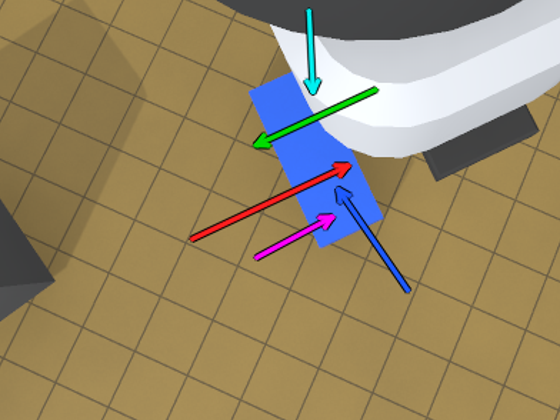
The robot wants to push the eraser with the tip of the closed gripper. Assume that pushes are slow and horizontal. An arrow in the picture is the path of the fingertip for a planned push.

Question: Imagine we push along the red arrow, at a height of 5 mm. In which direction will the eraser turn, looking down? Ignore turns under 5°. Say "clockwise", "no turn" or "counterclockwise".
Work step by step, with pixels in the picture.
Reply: The push goes from (192, 238) to (347, 165).
In the picture, it goes mostly right.
The center of mass is at (316, 156).
The push's line passes below the center of mass.
Pushing right, below the center of mass, turns it counterclockwise.
Answer: counterclockwise
